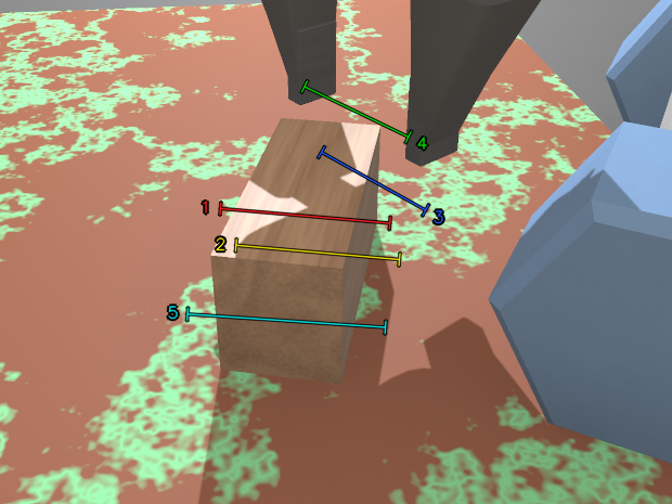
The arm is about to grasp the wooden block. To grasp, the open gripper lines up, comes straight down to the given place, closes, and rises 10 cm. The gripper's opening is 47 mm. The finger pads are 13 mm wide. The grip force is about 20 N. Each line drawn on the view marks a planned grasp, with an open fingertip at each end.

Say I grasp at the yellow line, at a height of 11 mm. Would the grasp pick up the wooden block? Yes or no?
Yes
